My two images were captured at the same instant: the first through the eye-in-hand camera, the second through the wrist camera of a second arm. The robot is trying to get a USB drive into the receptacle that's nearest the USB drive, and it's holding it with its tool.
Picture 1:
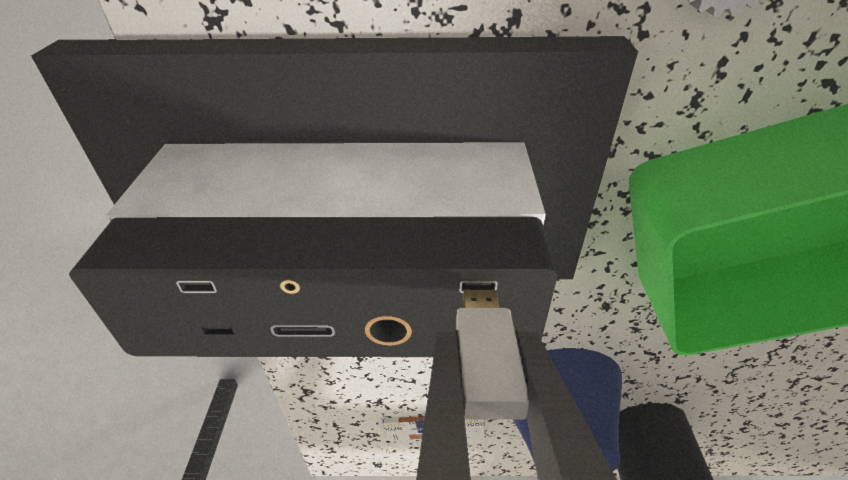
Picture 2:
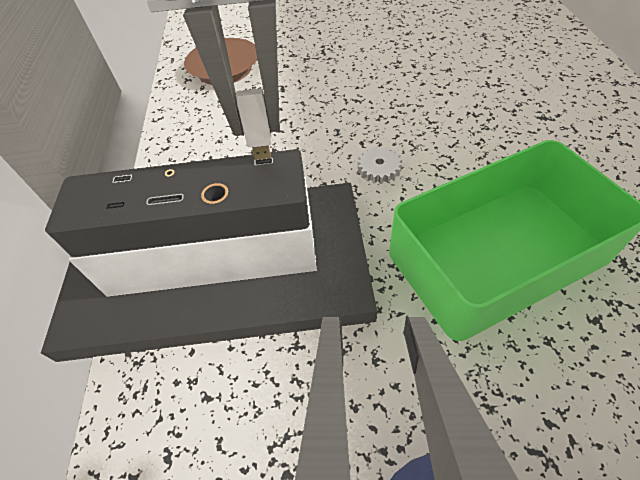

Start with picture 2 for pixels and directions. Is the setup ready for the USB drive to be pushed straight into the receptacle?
No. Tilt the USB drive's tail end 8° toward the camera, pivoting on its tip. Then slide it straight in.
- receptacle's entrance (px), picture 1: (478, 287)
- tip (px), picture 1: (479, 294)
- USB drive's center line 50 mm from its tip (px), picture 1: (496, 409)
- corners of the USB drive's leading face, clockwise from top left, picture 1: (463, 289), (496, 289), (495, 298), (462, 298)
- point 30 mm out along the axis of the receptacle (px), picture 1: (485, 354)
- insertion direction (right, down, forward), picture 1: [0.01, -0.66, 0.75]
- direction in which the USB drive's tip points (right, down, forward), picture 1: [0.01, -0.55, 0.84]
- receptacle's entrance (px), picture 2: (263, 161)
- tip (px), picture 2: (262, 157)
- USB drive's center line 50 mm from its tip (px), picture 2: (249, 92)
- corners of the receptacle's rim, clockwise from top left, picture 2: (255, 160), (271, 158), (272, 162), (255, 164)
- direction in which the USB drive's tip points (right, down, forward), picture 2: [0.08, 0.70, 0.71]
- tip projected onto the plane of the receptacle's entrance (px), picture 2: (263, 161)
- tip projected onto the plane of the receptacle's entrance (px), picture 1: (478, 286)
